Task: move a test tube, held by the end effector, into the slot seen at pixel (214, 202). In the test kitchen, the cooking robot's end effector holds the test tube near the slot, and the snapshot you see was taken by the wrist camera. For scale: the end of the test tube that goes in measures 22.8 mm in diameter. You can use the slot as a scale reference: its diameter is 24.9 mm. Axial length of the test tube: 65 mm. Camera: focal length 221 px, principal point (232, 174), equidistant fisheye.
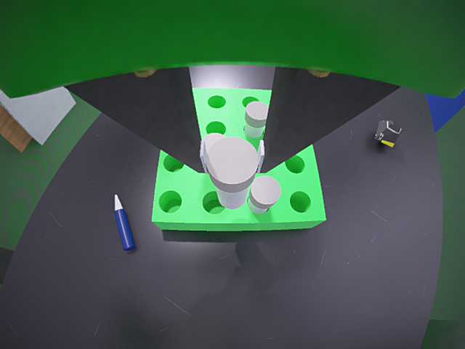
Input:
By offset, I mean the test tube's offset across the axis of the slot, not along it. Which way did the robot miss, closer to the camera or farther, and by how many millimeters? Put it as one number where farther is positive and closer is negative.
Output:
-9 mm

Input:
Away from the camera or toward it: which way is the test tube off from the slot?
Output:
toward

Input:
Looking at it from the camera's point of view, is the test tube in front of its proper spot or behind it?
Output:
front

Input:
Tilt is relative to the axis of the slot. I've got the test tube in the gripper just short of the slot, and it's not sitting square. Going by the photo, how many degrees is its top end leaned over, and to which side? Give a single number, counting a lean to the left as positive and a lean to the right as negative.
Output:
3°

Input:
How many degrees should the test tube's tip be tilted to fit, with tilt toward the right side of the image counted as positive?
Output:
-3°

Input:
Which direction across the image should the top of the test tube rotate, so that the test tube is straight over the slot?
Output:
Right

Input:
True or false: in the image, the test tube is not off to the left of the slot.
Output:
True

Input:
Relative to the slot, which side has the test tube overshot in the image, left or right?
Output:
Right

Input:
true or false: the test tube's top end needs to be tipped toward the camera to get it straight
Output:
false
